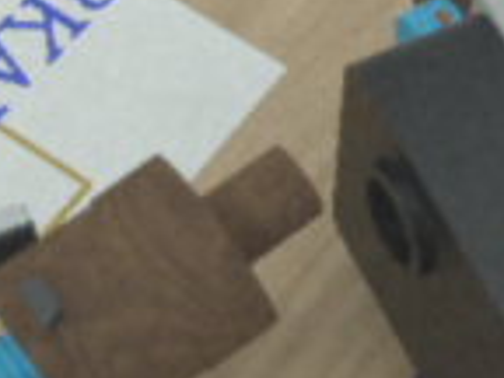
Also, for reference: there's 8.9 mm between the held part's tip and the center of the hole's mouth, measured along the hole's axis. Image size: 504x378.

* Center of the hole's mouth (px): (388, 223)
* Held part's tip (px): (300, 178)
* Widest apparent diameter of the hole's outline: 98 px
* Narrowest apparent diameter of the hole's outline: 27 px
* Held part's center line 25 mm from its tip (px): (180, 263)
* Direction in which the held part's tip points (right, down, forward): [0.80, -0.57, 0.18]
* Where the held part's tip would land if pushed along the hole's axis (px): (347, 158)

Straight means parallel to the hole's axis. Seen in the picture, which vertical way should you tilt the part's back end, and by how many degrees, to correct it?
Up, 12.8°

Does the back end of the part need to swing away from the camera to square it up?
No

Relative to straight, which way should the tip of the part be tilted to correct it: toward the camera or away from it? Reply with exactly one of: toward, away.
away

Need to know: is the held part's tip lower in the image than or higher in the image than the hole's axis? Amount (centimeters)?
1.27 cm higher

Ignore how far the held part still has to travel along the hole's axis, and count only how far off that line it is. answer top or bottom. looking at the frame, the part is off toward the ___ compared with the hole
top

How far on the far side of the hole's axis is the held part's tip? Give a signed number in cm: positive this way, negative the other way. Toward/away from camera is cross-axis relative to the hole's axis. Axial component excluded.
0.80

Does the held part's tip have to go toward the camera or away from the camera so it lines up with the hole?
Toward
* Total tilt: 13.5°
